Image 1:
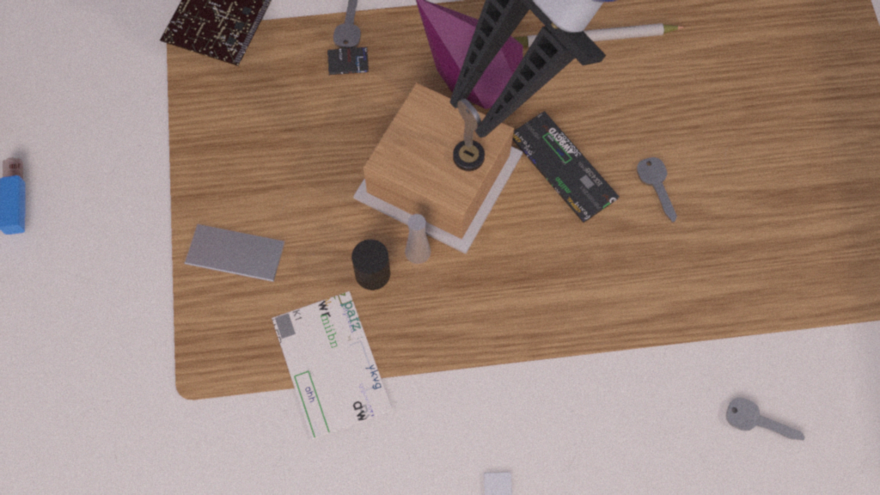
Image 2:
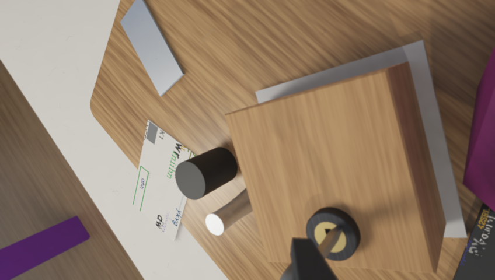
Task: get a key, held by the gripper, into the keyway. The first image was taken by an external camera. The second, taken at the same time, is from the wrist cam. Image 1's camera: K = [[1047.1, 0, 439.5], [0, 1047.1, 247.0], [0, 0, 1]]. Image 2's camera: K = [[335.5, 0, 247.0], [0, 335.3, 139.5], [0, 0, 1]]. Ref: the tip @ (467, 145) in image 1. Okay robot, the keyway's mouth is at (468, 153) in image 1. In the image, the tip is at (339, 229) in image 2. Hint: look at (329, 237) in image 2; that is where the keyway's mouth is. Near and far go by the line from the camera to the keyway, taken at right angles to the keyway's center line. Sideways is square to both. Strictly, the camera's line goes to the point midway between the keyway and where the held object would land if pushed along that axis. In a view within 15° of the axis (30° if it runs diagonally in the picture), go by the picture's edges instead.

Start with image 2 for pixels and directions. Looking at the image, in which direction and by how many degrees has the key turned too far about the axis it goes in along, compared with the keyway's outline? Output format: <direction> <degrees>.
clockwise 25

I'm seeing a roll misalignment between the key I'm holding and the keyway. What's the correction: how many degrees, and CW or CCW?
25° CCW

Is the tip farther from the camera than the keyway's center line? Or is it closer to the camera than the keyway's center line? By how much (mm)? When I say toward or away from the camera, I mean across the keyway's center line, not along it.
6.0 mm closer

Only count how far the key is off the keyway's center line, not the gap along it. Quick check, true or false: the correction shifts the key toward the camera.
False
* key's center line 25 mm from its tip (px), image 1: (468, 126)
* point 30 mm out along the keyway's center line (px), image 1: (470, 131)
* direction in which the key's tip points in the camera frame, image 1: [0.00, 0.38, 0.93]
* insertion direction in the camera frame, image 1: [0.00, 0.38, 0.93]
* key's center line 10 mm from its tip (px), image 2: (329, 241)
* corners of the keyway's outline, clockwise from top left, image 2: (324, 228), (330, 228), (335, 245), (329, 245)
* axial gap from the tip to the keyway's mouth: 0.2 mm
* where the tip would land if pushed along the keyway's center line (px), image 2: (339, 228)
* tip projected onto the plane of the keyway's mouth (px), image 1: (467, 145)

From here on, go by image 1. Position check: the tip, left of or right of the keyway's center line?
left

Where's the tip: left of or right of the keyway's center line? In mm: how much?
1.2 mm left
